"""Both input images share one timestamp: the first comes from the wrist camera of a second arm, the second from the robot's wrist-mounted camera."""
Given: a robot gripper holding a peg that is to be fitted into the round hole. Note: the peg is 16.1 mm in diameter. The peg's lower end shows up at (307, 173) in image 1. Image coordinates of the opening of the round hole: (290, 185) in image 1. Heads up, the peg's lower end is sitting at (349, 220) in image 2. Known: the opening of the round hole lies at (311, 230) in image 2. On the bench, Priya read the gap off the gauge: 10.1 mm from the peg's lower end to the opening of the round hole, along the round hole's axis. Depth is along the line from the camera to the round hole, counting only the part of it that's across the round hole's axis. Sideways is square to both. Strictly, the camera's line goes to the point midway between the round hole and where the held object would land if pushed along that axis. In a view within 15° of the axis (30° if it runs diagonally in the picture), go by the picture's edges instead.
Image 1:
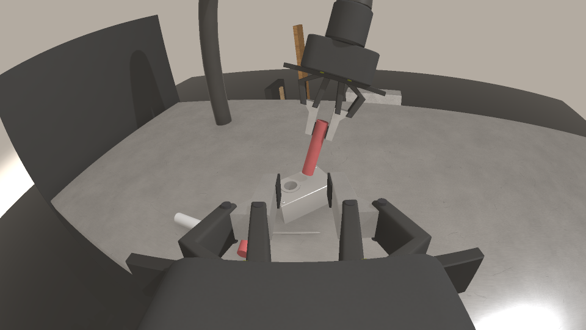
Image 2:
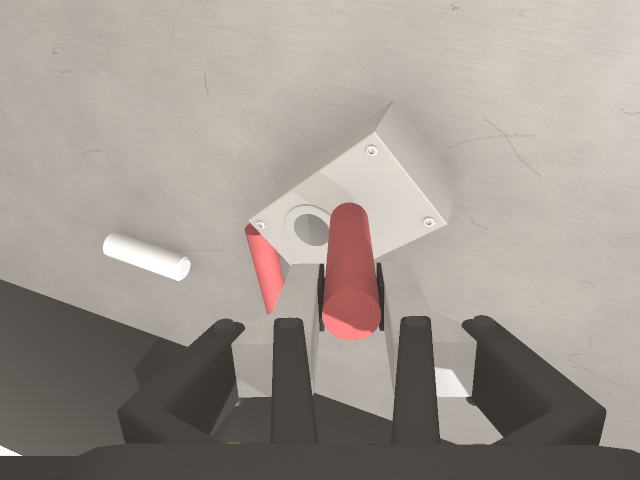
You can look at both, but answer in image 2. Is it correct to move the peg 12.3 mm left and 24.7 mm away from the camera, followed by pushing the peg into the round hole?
No. Swing the peg's tail end 9° left and 22° away from the camera, pivoting on its tip. Then make that move, and slide it straight in.

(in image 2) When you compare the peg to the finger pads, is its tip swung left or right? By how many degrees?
0°

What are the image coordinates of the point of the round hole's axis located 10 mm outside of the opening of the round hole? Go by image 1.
(289, 179)

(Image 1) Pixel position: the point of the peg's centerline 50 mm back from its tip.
(317, 140)

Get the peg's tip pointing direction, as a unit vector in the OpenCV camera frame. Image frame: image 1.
[-0.23, 0.89, 0.38]

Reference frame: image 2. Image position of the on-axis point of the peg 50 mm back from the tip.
(350, 272)

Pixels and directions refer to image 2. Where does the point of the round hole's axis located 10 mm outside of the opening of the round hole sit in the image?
(304, 242)

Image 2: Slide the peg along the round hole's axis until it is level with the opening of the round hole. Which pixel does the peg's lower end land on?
(355, 207)

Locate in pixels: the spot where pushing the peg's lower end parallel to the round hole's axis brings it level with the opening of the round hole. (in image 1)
(307, 178)
